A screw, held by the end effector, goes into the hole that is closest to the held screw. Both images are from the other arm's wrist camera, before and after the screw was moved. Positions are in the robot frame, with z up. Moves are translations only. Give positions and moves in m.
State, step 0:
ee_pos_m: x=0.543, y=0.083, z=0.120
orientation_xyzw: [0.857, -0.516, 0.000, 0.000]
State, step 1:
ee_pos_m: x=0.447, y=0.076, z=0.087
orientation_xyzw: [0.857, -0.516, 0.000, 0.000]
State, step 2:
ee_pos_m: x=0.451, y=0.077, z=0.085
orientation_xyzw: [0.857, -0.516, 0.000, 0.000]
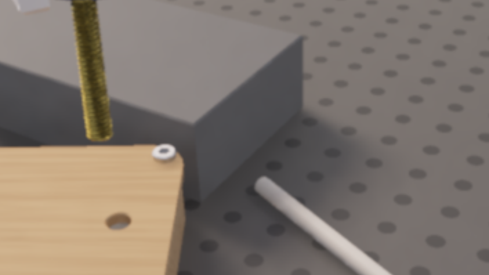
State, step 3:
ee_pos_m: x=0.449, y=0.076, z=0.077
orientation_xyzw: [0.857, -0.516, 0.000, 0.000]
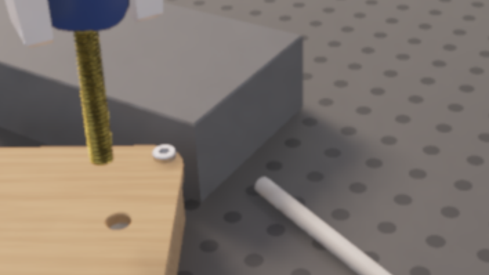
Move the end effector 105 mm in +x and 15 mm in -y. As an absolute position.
x=0.554, y=0.061, z=0.077
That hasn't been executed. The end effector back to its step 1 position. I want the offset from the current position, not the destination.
x=-0.002, y=0.000, z=0.010
